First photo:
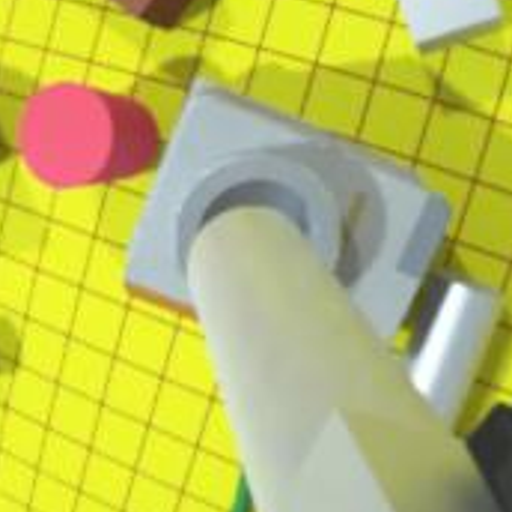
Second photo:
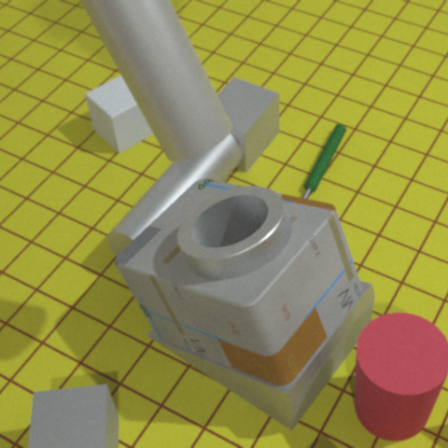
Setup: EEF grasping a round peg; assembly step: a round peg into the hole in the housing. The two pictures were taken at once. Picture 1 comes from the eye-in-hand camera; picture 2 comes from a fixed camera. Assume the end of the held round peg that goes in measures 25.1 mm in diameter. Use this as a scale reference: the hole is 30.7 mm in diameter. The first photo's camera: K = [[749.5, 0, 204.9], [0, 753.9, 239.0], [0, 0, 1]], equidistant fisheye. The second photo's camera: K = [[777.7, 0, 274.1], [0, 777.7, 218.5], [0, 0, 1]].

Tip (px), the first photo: [248, 265]
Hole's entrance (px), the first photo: [257, 239]
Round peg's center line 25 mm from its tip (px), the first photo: [275, 319]
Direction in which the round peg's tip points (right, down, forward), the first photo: [-0.13, -0.33, 0.93]
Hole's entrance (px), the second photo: [229, 220]
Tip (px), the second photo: [199, 141]
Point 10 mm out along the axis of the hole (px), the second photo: [220, 199]
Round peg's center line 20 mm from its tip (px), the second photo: [172, 90]
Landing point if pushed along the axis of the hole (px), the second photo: [237, 227]
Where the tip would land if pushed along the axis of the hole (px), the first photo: [240, 222]

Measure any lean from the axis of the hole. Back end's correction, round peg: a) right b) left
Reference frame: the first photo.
b

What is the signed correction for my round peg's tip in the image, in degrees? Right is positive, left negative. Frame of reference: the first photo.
8°

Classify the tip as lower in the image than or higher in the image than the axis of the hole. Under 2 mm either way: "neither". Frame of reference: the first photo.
Higher

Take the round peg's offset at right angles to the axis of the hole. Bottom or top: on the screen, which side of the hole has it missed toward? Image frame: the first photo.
top

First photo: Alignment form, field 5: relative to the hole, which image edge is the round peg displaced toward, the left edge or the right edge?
Left edge

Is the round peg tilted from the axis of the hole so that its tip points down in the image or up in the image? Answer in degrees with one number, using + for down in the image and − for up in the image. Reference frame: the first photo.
-5
